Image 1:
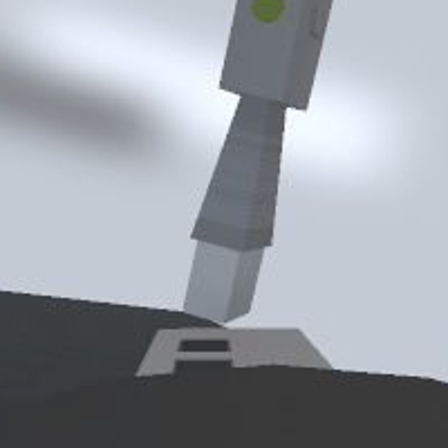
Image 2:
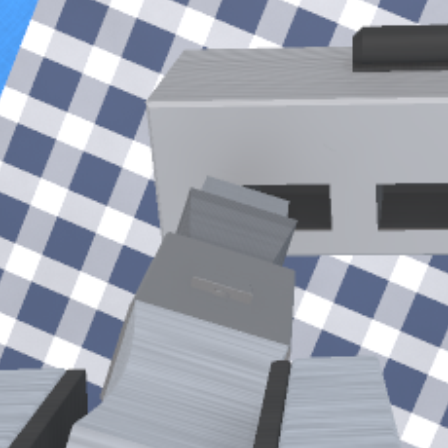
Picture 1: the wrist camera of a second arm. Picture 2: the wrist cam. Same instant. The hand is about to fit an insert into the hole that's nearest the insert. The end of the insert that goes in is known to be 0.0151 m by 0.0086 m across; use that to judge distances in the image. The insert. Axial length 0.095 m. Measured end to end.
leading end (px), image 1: (217, 312)
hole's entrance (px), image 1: (204, 344)
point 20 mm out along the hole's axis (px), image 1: (204, 237)
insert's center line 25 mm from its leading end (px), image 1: (245, 186)
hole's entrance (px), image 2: (287, 207)
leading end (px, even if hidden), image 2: (241, 209)
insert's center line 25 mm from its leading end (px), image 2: (229, 254)
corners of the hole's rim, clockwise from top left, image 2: (244, 186), (328, 185), (330, 229), (248, 229)
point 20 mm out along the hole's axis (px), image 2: (270, 265)
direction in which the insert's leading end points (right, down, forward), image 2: [-0.05, -0.08, 1.00]
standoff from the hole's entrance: 5.2 mm
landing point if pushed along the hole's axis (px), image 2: (246, 196)
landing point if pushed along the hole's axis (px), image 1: (217, 339)
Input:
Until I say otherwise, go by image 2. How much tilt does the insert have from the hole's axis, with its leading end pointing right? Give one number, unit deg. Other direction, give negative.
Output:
-2
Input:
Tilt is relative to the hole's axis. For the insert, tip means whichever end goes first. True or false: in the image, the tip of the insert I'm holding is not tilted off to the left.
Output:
False
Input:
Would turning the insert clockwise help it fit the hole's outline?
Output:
No.
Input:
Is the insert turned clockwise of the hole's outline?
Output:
Yes.
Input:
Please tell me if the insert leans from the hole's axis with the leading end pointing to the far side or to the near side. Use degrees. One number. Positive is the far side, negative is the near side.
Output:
14
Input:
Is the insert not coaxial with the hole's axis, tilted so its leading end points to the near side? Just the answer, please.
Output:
no
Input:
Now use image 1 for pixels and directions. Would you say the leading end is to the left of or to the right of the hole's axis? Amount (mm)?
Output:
right, 2.4 mm
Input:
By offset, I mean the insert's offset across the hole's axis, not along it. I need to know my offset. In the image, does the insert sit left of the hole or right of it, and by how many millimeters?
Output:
Right of it, 2.4 mm
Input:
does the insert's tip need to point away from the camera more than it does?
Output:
no
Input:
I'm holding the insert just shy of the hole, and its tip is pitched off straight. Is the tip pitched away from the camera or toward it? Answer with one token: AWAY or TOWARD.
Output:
AWAY
